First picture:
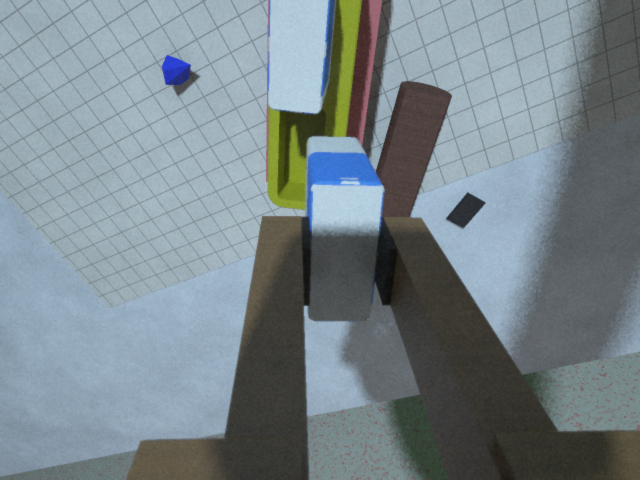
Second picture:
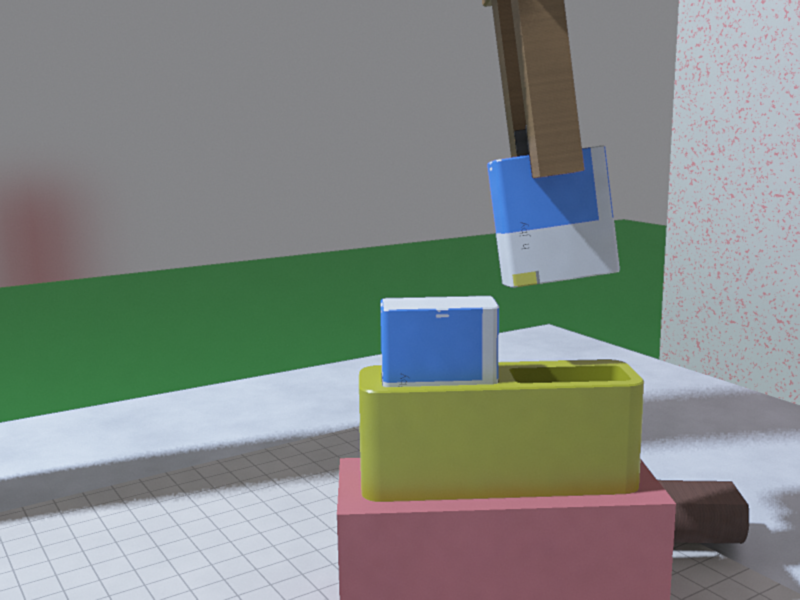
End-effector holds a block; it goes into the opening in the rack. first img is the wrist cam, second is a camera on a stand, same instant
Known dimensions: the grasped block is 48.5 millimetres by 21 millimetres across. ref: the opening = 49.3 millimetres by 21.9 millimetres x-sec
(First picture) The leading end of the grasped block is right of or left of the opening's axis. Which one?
Right
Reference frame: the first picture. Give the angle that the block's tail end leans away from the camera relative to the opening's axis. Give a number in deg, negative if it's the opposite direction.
-8
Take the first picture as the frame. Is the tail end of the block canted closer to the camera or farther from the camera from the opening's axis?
Closer
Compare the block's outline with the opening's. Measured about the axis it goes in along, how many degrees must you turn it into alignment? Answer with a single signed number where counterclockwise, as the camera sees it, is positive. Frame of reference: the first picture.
-3 degrees
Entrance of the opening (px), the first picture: (300, 156)
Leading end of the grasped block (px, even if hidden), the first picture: (330, 194)
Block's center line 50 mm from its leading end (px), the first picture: (342, 251)
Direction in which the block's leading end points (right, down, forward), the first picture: [-0.05, -0.45, 0.89]
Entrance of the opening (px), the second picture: (569, 374)
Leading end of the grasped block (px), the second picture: (560, 278)
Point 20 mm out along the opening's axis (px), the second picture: (570, 329)
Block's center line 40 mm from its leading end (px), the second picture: (549, 187)
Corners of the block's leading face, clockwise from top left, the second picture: (503, 284), (605, 269), (619, 271), (512, 287)
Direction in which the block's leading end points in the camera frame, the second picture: [0.14, 0.99, 0.10]
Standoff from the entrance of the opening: 38.5 mm
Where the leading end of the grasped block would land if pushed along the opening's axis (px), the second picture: (558, 362)
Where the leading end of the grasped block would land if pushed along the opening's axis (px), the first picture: (336, 159)
